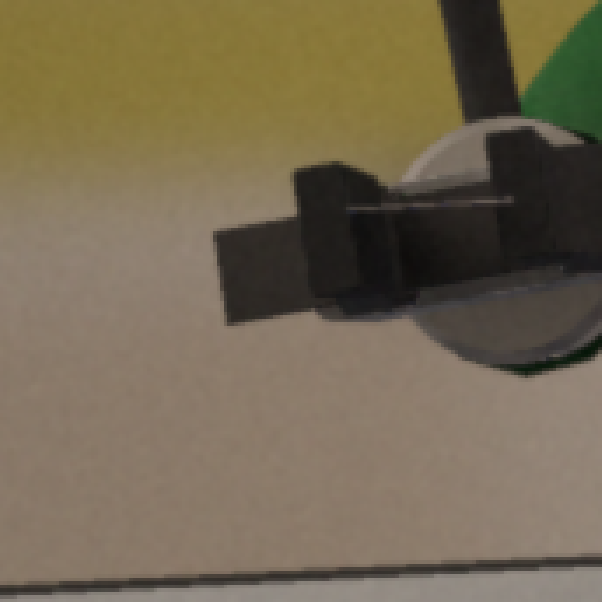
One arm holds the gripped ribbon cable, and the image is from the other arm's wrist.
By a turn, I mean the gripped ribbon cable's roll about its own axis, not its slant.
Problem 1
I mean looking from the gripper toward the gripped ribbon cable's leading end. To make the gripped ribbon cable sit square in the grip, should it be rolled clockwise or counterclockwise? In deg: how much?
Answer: 7° clockwise
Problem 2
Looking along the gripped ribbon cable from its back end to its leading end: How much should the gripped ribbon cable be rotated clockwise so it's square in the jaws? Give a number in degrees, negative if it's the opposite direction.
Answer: 7
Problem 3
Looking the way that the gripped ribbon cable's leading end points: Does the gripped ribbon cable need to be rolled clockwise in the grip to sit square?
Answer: yes
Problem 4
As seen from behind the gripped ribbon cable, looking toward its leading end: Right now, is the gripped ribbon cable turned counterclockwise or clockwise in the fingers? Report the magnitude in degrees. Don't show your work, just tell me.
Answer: 7° counterclockwise
